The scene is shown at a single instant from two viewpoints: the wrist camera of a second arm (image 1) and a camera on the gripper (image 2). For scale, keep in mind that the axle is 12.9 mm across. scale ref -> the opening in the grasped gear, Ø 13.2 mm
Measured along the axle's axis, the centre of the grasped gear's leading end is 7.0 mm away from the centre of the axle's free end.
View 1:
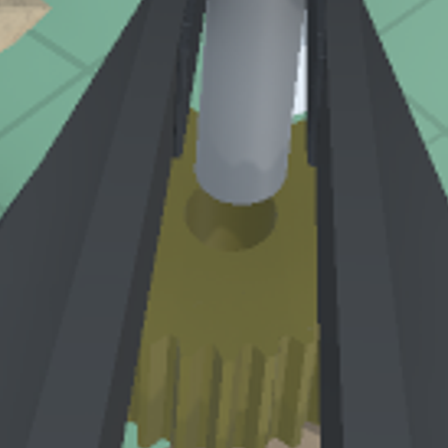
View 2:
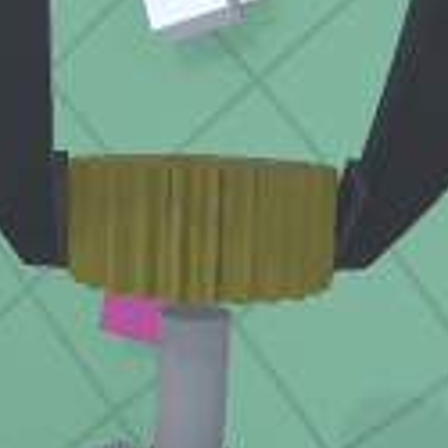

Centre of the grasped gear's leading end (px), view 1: (231, 212)
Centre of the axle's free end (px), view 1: (240, 168)
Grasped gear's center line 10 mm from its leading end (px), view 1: (226, 264)
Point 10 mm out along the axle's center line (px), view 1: (236, 221)
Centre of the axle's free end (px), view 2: (194, 311)
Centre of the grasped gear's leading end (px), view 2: (200, 274)
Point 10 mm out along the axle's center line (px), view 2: (196, 255)
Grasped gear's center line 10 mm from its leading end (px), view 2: (202, 216)
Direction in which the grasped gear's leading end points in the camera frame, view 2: [0.00, 0.95, 0.31]
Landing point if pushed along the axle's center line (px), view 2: (198, 314)
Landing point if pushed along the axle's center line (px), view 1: (234, 175)
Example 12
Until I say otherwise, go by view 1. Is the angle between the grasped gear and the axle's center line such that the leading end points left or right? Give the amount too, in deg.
0 degrees
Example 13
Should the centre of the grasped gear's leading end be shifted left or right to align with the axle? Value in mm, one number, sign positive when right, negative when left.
1
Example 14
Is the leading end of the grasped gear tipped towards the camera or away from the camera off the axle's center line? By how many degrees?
0 degrees
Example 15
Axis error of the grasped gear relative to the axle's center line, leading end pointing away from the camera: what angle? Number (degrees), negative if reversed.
0
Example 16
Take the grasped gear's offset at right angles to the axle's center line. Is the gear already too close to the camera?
Yes
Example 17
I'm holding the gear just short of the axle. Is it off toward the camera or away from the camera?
It's off toward the camera.
